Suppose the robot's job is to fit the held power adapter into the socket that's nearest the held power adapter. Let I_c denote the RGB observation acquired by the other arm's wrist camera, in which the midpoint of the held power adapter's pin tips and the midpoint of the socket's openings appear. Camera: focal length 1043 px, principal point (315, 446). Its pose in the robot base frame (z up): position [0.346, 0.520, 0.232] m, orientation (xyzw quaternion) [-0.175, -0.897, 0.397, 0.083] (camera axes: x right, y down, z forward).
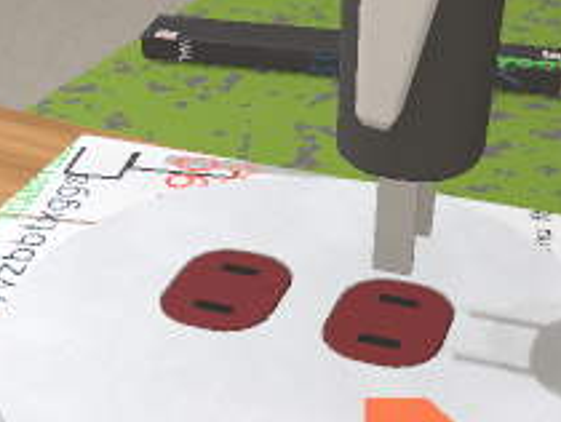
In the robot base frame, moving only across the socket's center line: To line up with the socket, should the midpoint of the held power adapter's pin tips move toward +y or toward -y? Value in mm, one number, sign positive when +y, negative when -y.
-0.8

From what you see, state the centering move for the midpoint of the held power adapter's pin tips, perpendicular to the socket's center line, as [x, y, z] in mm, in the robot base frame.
[1.1, -0.8, 0.0]

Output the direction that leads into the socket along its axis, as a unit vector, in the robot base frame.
[0.00, 0.00, -1.00]

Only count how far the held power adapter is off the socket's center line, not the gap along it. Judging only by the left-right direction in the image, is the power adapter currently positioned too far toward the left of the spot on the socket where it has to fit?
No

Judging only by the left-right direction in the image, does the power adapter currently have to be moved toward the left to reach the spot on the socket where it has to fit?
Yes

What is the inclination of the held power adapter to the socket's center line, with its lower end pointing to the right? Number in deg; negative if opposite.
0

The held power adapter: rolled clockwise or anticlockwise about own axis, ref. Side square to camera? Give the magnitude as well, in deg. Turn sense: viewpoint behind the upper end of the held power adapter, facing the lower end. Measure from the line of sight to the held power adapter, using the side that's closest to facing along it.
clockwise, 12 degrees
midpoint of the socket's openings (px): (389, 320)
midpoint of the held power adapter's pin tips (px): (402, 251)
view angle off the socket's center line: 55 degrees
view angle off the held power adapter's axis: 59 degrees
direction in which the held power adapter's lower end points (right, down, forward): [-0.02, 0.74, 0.67]
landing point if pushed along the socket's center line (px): (397, 321)
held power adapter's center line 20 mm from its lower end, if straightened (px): (411, 137)
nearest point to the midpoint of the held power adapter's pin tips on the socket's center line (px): (394, 250)
